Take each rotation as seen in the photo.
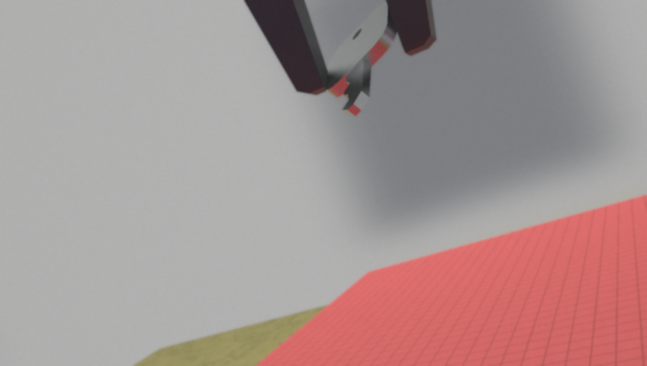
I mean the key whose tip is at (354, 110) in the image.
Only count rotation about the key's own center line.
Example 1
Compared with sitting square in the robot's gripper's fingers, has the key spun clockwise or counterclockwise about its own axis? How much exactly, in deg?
counterclockwise, 22 degrees
